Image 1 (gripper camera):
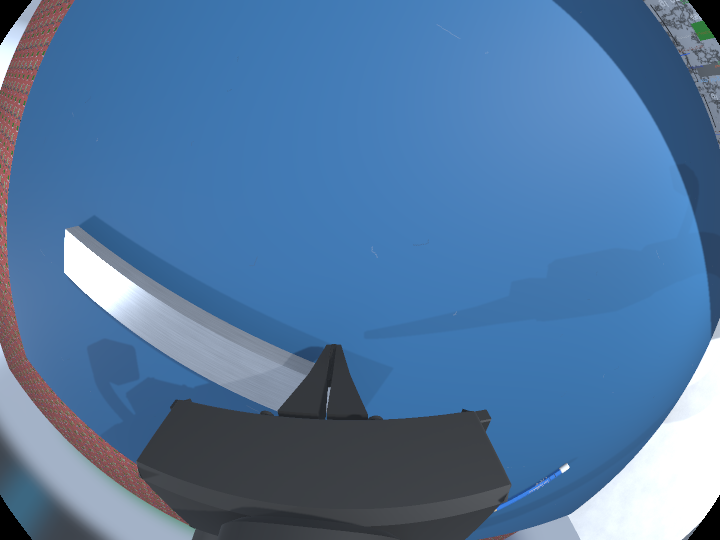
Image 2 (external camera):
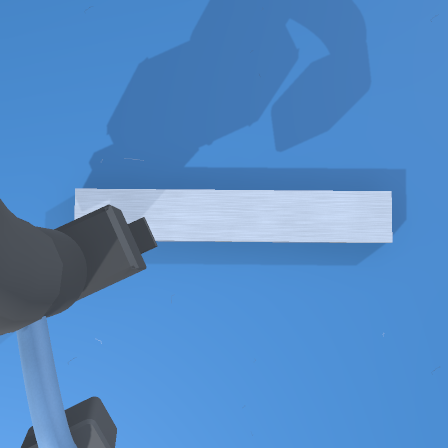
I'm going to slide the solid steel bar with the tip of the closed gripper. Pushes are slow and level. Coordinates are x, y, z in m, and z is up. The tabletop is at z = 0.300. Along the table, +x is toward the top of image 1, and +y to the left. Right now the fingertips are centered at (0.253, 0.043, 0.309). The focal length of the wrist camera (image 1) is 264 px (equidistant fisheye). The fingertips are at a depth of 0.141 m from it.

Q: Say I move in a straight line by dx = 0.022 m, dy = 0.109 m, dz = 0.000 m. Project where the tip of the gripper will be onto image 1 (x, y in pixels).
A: (163, 306)

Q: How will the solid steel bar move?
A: It slides along with almost no turn.

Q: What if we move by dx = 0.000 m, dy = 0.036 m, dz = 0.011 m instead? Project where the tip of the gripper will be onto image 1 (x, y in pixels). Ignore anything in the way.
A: (266, 357)

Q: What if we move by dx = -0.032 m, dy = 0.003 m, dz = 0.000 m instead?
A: (331, 390)

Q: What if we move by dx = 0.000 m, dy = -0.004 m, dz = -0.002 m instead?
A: (341, 346)
